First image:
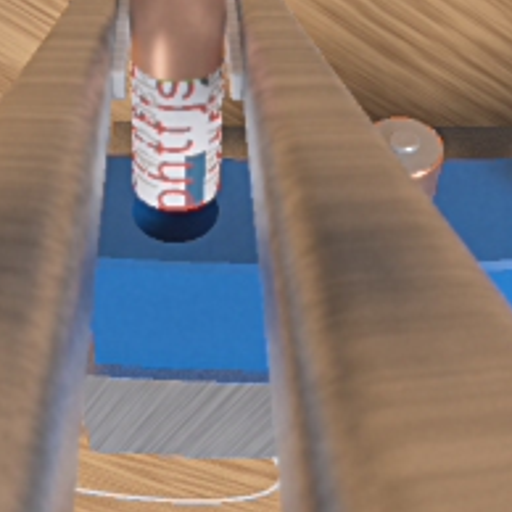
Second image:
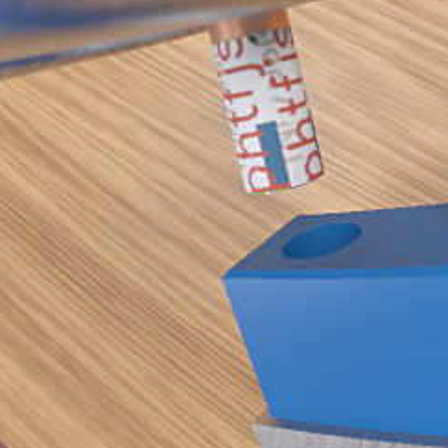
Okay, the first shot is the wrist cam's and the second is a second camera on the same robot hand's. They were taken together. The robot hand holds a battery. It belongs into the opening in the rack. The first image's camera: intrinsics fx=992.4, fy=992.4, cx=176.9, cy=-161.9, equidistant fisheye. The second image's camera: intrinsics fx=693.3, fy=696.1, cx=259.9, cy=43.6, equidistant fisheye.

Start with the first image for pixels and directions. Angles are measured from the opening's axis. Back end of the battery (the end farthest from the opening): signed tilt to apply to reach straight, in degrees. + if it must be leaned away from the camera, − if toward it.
-6°

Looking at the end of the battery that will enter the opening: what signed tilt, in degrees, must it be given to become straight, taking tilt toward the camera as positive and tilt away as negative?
-6°

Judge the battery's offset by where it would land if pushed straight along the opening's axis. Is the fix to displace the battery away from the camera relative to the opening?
Yes
